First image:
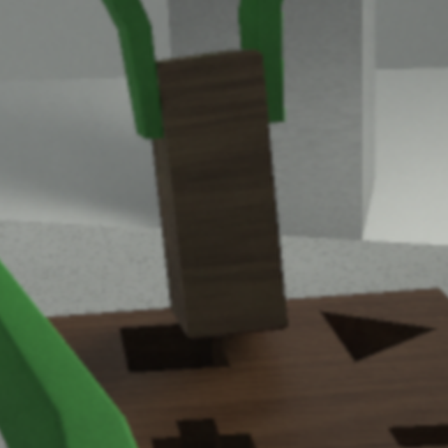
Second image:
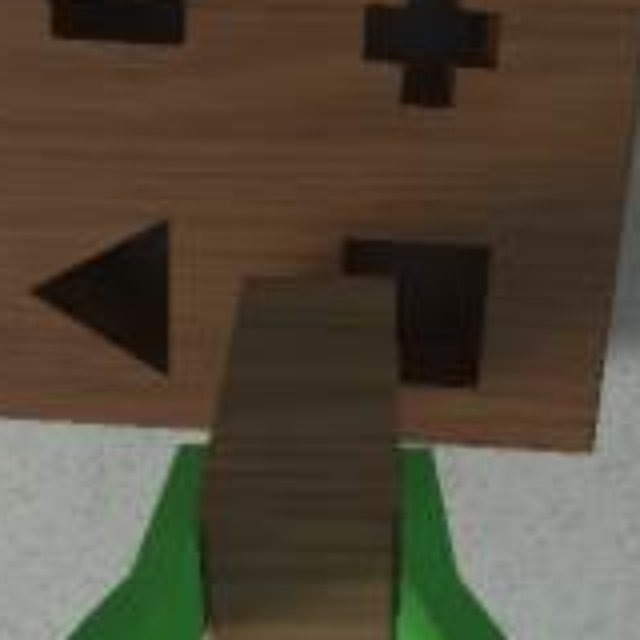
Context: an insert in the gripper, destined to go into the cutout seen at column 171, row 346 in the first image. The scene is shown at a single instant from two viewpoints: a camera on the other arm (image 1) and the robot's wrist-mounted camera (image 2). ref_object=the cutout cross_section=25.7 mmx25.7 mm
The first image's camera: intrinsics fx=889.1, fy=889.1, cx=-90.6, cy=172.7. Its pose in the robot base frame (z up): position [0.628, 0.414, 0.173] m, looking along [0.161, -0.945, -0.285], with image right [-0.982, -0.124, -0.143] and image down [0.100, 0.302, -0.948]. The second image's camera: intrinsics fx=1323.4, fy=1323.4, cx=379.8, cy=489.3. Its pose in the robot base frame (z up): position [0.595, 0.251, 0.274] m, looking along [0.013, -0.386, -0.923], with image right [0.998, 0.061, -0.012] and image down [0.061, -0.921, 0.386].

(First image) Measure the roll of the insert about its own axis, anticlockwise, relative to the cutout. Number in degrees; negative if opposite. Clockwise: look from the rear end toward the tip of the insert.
+3
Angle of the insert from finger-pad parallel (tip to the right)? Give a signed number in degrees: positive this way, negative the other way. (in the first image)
0
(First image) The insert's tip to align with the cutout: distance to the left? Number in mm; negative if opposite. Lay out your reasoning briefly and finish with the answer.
Tip at [226, 321], cutout at [171, 346]
Gap along the axis ≈ 3.8 mm
Pushed straight in, it lands at [227, 334]
Its miss has a component of 56.3 px to the right
Scale that way ≈ 3.84 px/mm
Offset = 56.3 / 3.84 = 14.7 mm
=> +14.7
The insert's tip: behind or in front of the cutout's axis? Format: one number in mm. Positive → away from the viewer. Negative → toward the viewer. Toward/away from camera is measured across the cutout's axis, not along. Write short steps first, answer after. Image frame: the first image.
The first image: tip at [226, 321], cutout at [171, 346]
The second image: tip at [320, 341], cutout at [411, 315]
Let g be the gap along the axis, d the offset away from the first image's camera, and s the offset to the right in the first image
s ≈ 14.7 mm
In the first image it looks 6.5 mm out along the axis: 0.88 g + 0.48 d - 0.02 s = 6.5
In the second image it looks 3.9 mm out along the axis: 0.26 g + 0.93 d - 0.25 s = 3.9
Solving: g = 3.9 mm, d = 7.1 mm
=> +7.1
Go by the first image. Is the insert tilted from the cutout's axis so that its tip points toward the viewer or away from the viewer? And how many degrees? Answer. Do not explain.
9 degrees toward
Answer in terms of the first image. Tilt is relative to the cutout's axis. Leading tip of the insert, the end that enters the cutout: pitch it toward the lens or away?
Away
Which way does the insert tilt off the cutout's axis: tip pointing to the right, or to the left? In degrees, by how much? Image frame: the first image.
3 degrees right
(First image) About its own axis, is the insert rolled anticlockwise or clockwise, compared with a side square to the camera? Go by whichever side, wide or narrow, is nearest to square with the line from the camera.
anticlockwise
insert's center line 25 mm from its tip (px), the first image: [217, 232]
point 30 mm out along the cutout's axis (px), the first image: [164, 244]
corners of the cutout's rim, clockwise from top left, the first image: [118, 327], [211, 321], [230, 367], [128, 373]
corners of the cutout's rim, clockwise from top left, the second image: [342, 237], [491, 246], [478, 389], [334, 380]
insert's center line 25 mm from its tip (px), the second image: [315, 411]
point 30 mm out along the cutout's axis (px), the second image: [413, 366]
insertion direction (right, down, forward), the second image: [0.01, -0.39, 0.92]
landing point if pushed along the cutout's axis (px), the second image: [321, 335]
